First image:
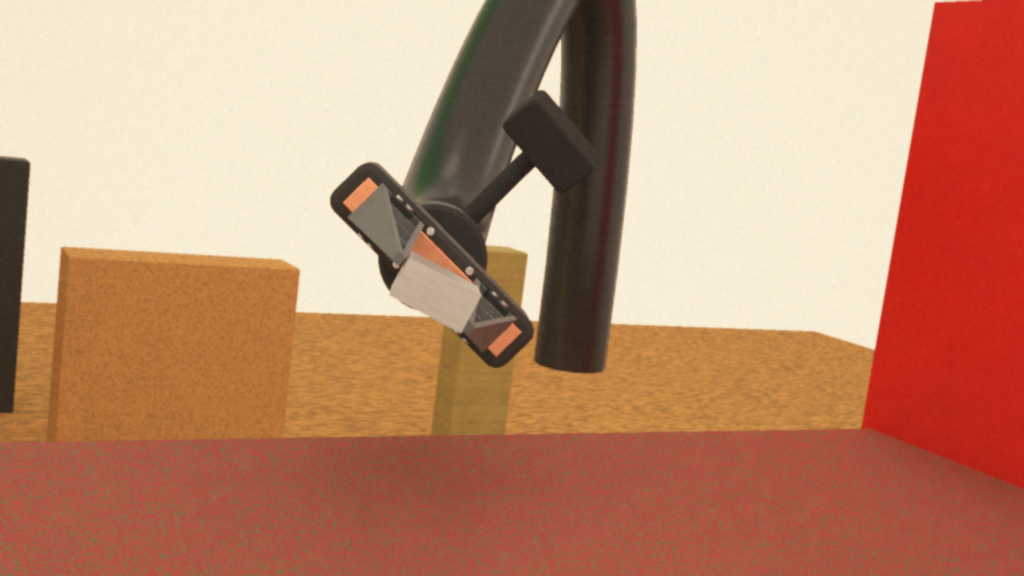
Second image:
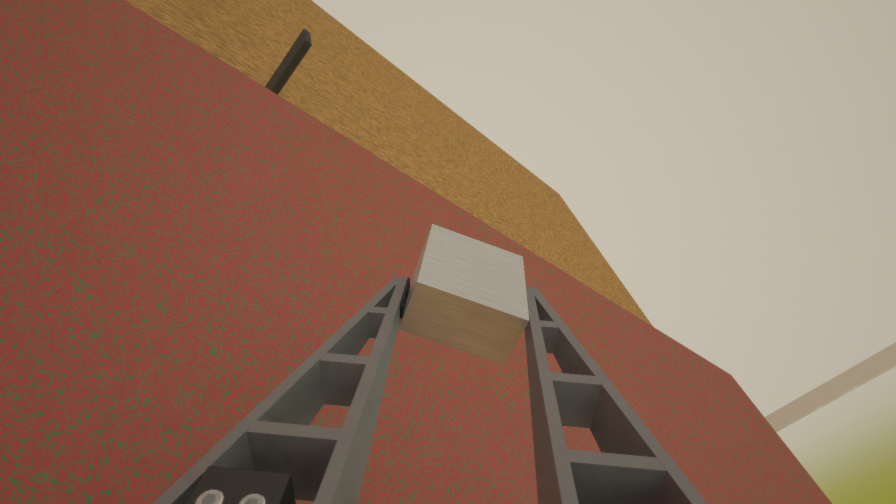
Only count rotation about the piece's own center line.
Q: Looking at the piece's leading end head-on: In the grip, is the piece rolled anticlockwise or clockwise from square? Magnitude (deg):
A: anticlockwise, 17°

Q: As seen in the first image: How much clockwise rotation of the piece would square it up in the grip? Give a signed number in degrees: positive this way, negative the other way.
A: 17

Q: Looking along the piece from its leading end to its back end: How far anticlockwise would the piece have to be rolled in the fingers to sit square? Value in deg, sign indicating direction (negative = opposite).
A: -17

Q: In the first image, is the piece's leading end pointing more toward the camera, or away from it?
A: toward
